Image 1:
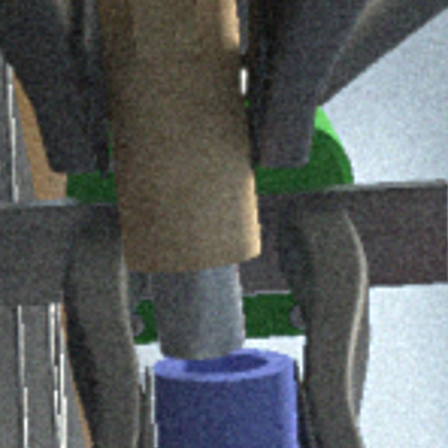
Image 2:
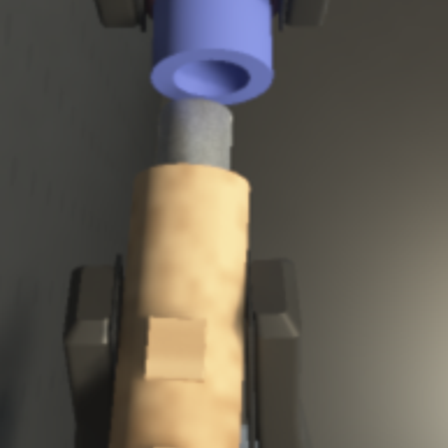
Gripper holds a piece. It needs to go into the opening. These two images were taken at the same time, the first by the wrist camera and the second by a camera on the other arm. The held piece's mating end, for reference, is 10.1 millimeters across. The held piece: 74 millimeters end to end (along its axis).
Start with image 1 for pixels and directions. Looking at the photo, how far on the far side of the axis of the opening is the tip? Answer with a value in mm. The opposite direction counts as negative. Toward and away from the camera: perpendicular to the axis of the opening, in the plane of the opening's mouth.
-4.6

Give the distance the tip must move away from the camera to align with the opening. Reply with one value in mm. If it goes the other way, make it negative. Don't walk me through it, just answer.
4.6

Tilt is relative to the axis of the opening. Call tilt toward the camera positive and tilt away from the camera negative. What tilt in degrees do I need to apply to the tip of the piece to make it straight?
+2.5°

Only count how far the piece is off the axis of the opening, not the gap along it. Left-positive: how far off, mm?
2.3 mm

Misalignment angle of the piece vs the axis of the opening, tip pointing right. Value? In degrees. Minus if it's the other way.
3.1

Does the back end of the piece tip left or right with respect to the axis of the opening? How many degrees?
Left, 3.1°
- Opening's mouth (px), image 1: (222, 363)
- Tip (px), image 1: (202, 348)
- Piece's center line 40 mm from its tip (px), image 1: (165, 1)
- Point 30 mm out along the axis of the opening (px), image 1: (209, 111)
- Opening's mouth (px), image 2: (211, 78)
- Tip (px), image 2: (196, 112)
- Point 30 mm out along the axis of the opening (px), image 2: (212, 293)
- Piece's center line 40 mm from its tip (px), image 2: (176, 412)
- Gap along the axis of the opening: 3.0 mm
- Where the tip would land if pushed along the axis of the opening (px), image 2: (196, 93)
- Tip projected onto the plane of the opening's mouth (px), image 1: (203, 373)

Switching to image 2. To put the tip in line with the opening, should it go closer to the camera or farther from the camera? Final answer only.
Closer
